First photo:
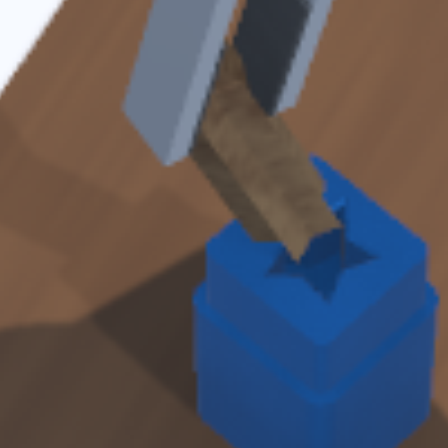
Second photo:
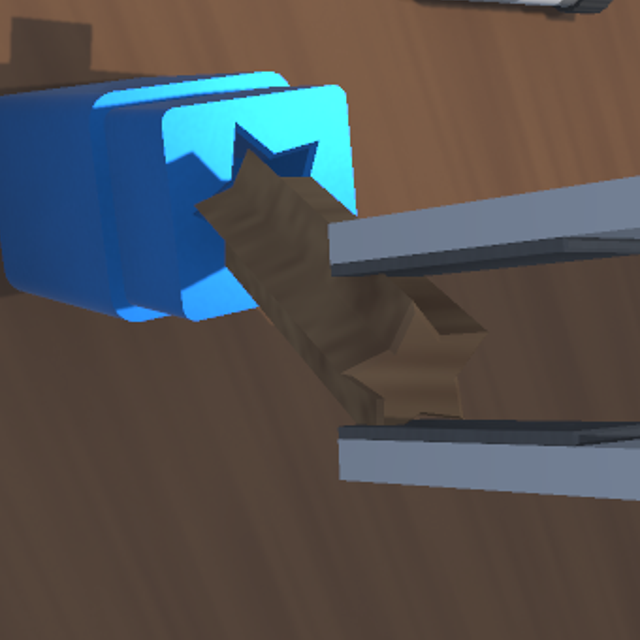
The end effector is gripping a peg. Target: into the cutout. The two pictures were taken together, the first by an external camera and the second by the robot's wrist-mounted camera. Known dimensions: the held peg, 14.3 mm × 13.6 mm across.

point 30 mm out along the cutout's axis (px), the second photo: [429, 216]
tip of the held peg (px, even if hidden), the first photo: [298, 221]
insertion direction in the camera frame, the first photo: [-0.05, 0.53, 0.85]
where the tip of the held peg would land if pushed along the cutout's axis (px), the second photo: [238, 206]
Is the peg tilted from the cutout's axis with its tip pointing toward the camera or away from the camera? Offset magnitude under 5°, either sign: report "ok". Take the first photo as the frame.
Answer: ok
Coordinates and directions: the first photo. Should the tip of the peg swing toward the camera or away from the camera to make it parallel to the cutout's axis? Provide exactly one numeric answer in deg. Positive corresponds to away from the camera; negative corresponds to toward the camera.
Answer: -2
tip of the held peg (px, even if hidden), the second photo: [253, 207]
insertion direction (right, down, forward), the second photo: [-0.52, -0.11, 0.85]
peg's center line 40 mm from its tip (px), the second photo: [403, 361]
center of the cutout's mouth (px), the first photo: [317, 248]
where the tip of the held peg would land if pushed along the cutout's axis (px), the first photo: [298, 233]
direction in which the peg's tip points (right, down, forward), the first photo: [0.30, 0.47, 0.83]
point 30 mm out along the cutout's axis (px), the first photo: [319, 139]
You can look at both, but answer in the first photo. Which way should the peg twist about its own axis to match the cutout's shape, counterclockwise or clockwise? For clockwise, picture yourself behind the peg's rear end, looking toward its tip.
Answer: counterclockwise
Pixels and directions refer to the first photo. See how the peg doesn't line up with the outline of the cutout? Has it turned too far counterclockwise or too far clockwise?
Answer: clockwise
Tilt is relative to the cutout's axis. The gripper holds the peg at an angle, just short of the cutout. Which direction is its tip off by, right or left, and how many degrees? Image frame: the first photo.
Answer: Right, 20 degrees
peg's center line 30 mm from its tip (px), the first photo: [228, 123]
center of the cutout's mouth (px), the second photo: [266, 200]
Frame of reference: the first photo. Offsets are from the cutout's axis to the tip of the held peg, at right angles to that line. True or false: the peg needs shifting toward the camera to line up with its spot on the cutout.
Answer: True
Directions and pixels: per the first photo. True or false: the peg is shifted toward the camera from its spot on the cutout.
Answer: False
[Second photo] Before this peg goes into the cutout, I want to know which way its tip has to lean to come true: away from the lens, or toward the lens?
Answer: Toward the lens
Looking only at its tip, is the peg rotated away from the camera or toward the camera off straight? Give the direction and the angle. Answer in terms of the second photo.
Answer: Away from the camera, 10°
